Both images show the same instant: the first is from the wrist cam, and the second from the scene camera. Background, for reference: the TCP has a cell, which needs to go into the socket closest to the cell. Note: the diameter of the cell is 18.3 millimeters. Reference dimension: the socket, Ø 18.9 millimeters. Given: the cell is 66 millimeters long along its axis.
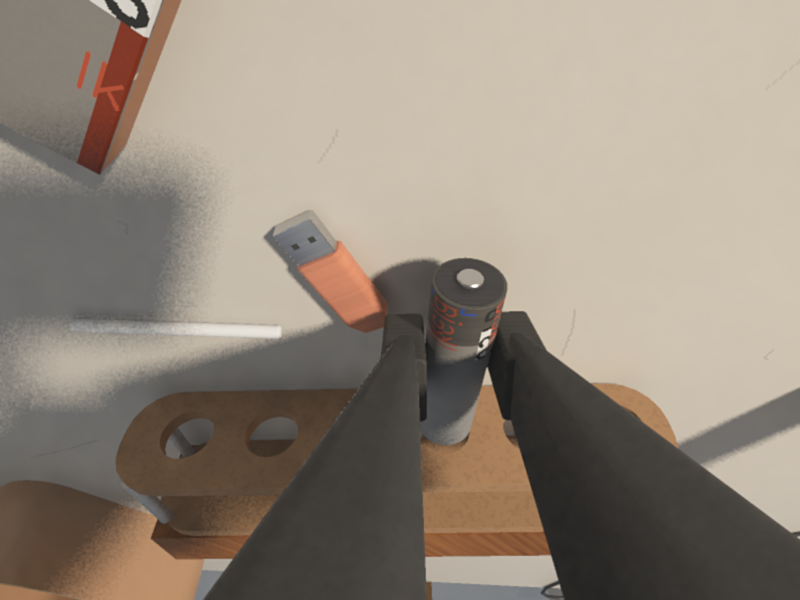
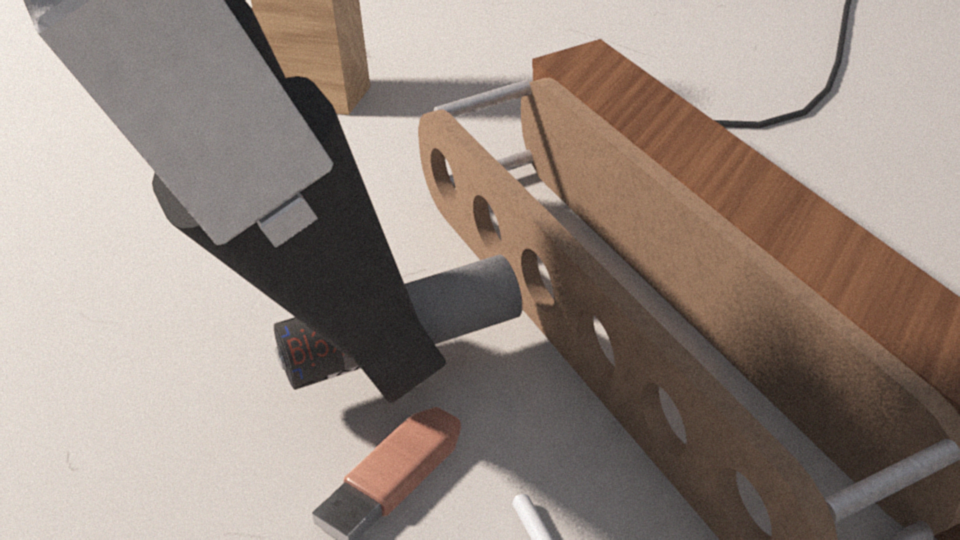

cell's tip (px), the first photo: (444,420)
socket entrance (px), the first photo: (442,429)
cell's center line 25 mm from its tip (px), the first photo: (452,377)
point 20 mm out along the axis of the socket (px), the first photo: (444,398)
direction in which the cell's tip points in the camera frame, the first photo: [-0.03, 0.70, 0.71]
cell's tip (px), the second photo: (509,285)
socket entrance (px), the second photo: (537,280)
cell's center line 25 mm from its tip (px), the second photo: (425,312)
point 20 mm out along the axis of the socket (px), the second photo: (473,303)
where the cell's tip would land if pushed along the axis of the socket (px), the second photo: (536,275)
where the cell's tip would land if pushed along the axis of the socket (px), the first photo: (443,433)
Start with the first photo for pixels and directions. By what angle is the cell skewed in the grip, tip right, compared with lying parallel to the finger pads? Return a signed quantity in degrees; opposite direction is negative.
-4
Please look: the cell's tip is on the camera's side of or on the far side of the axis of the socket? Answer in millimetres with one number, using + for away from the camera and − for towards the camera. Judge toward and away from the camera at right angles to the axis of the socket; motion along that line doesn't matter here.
-1.5
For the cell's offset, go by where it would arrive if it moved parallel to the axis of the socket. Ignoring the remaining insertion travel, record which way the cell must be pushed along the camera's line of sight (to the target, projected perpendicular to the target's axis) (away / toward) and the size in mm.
Away, 1.5 mm
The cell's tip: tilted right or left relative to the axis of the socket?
left
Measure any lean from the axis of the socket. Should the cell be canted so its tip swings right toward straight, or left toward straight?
Right
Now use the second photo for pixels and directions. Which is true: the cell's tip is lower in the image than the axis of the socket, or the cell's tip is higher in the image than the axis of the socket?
higher
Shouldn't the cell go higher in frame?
No
